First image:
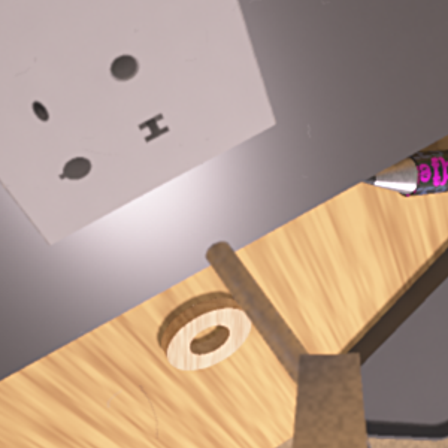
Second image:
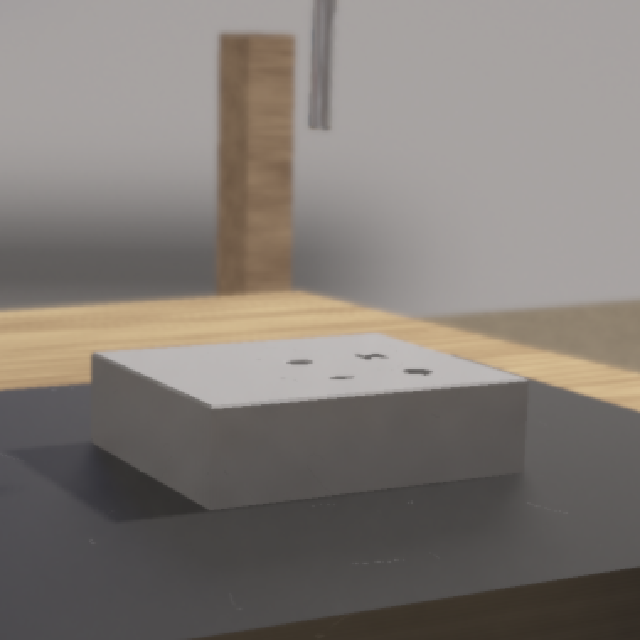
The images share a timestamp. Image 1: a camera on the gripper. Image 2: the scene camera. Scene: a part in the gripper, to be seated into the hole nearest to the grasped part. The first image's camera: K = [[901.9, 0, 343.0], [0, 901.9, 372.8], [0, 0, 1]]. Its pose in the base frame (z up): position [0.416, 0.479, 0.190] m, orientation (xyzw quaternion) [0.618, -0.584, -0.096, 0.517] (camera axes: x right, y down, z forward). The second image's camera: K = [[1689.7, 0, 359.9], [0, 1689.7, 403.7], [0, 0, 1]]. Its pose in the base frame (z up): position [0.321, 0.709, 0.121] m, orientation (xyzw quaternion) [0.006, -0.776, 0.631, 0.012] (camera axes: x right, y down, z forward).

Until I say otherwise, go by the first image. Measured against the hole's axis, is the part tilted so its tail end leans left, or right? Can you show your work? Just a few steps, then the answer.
Leading end at (216, 249)
20 mm back along its center line: (287, 348)
If it were straight, that would be at (277, 349)
The difference has a component of 9.3 px right
At about 7.24 px/mm, that's 9.3 / 7.24 = 1.3 mm
Its tail end leans asin(1.3 / 20) = 4° that way, so its leading end points left
=> Right
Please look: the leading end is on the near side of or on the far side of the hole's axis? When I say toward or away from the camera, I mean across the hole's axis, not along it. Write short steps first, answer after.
The first image: leading end at (216, 249), hole at (124, 67)
The second image: leading end at (320, 129), hole at (298, 361)
Let g be the gap along the axis, d the offset away from the first image's camera, and s the offset to the right in the first image
s ≈ -2.7 mm
In the first image it looks 27.6 mm out along the axis: 0.66 g + 0.76 d + 0.01 s = 27.6
In the second image it looks 39.3 mm out along the axis: 0.98 g + 0.1 d + 0.15 s = 39.3
Solving: g = 40.4 mm, d = 1.3 mm
=> Far side
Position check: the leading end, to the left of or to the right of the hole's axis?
Left
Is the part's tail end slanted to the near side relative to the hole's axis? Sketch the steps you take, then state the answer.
Leading end at (216, 249)
20 mm back along its center line: (287, 348)
If it were straight, that would be at (277, 349)
The difference has a component of 4.7 px to the far side
At about 3.6 px/mm, that's 4.7 / 3.6 = 1.3 mm
Its tail end leans asin(1.3 / 20) = 4° that way, so its leading end points to the near side
=> No
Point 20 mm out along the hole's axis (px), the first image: (172, 145)
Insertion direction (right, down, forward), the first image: [-0.48, -0.75, 0.45]
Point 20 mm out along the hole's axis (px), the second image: (300, 247)
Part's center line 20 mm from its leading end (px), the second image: (324, 8)
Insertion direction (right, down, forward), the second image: [-0.03, 0.98, 0.20]
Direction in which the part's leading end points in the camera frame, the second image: [-0.04, 0.99, 0.12]
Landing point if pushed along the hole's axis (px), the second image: (315, 363)
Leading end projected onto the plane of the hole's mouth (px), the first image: (114, 83)
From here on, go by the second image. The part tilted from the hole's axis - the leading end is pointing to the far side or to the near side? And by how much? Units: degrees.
Near side, 5°
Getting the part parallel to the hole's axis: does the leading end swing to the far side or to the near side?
Far side
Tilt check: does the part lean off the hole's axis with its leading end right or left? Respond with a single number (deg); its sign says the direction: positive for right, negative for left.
-1
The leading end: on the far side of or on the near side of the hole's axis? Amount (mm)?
Near side, 1.4 mm
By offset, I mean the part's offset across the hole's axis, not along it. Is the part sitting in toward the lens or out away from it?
in
